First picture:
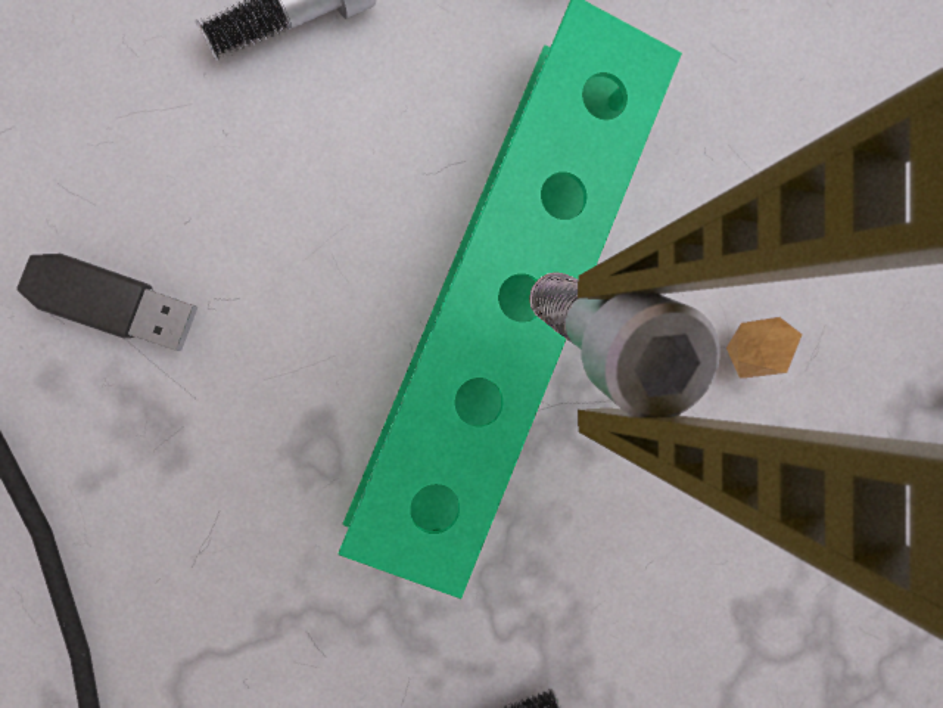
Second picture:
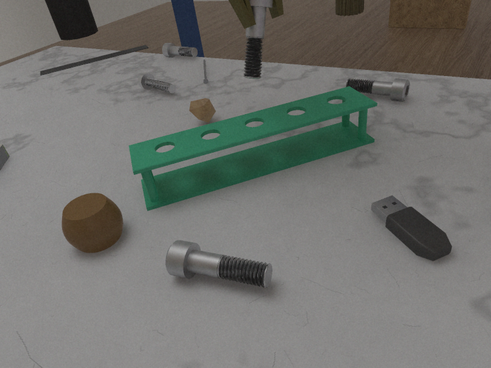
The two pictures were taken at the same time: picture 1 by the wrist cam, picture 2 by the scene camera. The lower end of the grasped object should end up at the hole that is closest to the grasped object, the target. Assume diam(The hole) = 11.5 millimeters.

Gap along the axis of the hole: 26 mm
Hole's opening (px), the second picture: (254, 122)
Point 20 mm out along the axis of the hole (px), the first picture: (546, 288)
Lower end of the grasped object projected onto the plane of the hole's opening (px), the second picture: (257, 121)
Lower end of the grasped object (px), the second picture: (252, 77)
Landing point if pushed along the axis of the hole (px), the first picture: (519, 307)

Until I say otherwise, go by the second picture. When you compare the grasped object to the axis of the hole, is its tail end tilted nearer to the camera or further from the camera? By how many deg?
Further, 12°

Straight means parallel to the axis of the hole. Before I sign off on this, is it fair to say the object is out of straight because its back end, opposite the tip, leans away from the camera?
Yes

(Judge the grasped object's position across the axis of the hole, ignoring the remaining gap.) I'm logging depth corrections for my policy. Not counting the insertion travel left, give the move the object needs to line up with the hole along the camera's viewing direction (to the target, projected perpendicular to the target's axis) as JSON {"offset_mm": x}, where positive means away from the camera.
{"offset_mm": -1}

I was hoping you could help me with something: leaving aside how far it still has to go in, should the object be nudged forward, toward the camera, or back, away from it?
forward
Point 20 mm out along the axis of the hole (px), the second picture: (250, 89)

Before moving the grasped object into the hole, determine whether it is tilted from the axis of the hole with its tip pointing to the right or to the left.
Left

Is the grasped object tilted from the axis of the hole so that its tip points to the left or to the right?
Left
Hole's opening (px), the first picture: (522, 297)
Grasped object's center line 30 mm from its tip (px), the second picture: (256, 16)
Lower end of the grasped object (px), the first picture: (553, 296)
